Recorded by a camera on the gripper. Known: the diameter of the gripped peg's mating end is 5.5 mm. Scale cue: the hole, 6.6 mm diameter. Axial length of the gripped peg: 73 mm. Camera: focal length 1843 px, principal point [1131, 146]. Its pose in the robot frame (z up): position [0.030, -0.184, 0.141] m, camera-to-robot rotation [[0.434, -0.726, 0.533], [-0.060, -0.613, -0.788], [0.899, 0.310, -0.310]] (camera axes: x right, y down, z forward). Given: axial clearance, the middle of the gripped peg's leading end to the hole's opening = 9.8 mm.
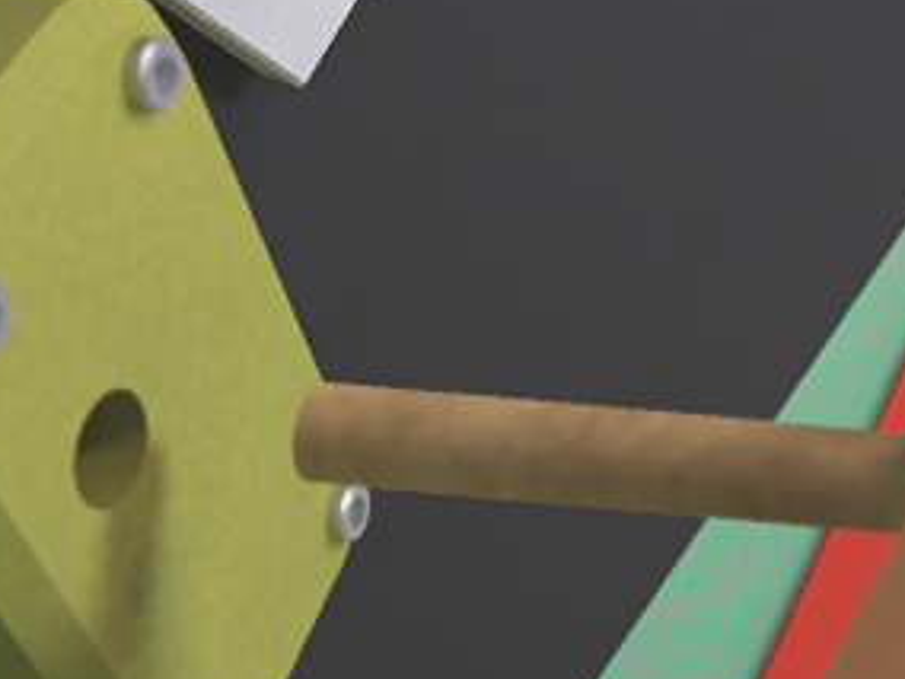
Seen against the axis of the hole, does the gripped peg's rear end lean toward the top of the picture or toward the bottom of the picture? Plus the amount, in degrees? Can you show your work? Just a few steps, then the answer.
Leading end at [317, 432]
30 mm back along its center line: [848, 479]
If it were straight, that would be at [848, 479]
The difference has a component of 0.0 px toward the top of the picture
At about 18.55 px/mm, that's 0.0 / 18.55 = 0.0 mm
Its rear end leans asin(0.0 / 30) = 0° that way
Answer: 0°
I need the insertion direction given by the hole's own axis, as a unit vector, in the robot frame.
[-0.35, 0.06, -0.94]
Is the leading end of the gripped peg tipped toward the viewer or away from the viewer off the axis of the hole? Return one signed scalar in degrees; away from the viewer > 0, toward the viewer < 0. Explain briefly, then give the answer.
If it were straight, the gripped peg would be seen about 64° from end-on
It's seen about 64° from end-on
Its rear end leans 64 - 64 = 0°
Answer: 0
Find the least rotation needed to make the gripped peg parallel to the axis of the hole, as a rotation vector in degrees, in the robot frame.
[0, 0, 0]
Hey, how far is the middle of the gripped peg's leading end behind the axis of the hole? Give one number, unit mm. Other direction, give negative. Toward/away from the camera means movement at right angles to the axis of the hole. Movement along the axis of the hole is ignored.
2.8
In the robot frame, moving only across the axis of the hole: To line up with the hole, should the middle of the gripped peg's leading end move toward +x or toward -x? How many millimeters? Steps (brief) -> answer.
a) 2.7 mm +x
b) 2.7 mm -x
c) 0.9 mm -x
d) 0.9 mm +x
Move toward the bottom of the picture ≈ 1.9 mm, along [-0.85, -0.44, 0.29]
Move away from the viewer ≈ -2.8 mm, along [0.39, -0.90, -0.21]
x: 1.9 × -0.85 + -2.8 × 0.39 = -2.7 mm
Answer: b
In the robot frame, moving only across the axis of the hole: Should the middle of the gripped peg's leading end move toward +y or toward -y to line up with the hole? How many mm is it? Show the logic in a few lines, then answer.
Move toward the bottom of the picture ≈ 1.9 mm, along [-0.85, -0.44, 0.29]
Move away from the viewer ≈ -2.8 mm, along [0.39, -0.90, -0.21]
y: 1.9 × -0.44 + -2.8 × -0.9 = 1.7 mm
Answer: +y, 1.7 mm
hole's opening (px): [111, 448]
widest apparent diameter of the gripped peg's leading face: 101 px
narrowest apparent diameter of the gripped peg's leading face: 46 px
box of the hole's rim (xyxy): [73, 388, 147, 510]
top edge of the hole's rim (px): [123, 388]
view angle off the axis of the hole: 59°
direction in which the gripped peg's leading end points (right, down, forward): [-1.00, -0.08, 0.05]
